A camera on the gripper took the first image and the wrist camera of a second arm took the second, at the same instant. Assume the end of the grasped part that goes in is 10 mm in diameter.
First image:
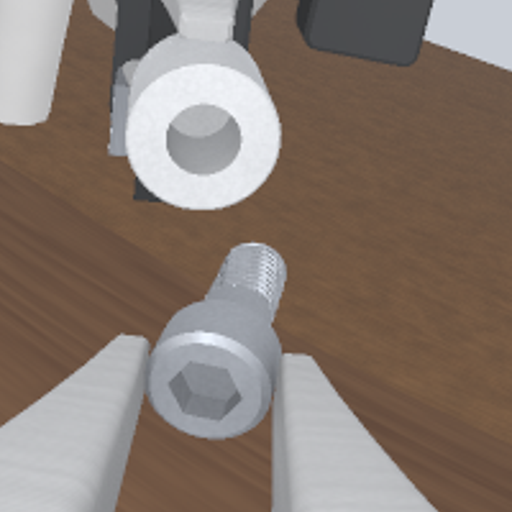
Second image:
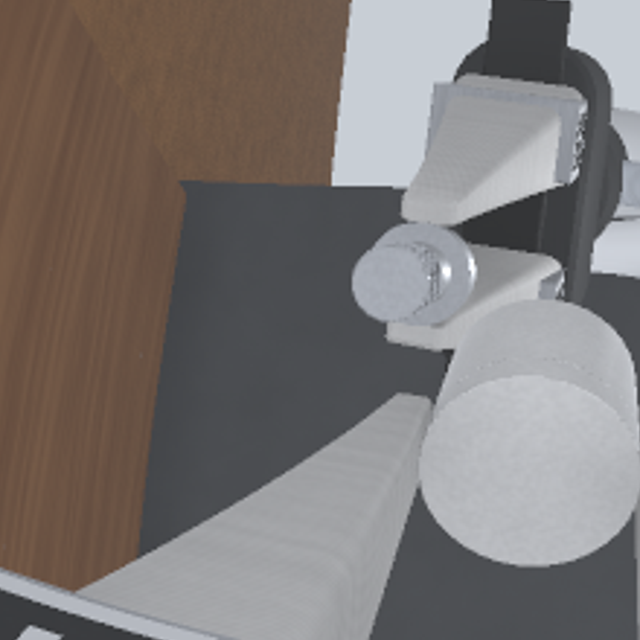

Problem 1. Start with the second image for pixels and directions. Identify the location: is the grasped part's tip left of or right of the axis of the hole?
Left

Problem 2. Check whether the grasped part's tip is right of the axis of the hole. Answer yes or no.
No

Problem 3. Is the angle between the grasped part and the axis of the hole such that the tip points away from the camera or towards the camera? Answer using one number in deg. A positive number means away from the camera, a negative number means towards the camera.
-15

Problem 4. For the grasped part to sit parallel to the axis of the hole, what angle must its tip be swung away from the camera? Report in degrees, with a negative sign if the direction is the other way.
15

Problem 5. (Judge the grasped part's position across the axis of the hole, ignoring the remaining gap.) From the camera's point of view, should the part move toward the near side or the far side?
Toward the far side.

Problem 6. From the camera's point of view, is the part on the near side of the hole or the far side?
The near side.

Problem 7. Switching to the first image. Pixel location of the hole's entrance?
[203, 140]

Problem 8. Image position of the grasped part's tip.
[255, 270]

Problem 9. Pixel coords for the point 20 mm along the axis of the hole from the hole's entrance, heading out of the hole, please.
[211, 191]

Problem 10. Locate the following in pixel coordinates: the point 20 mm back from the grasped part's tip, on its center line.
[229, 332]

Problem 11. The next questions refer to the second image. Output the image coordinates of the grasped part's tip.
[389, 283]

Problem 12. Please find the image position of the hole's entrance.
[542, 383]

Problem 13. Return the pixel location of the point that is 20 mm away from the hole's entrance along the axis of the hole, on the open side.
[549, 326]

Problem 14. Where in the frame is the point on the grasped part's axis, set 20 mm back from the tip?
[412, 276]

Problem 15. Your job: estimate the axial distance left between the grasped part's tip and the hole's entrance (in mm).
1.3

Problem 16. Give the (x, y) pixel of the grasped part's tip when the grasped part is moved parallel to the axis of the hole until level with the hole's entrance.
[387, 287]

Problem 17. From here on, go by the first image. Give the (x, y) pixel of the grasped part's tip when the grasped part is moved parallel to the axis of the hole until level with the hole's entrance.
[254, 266]

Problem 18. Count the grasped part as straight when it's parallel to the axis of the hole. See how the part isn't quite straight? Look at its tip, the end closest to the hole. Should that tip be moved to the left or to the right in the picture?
Left
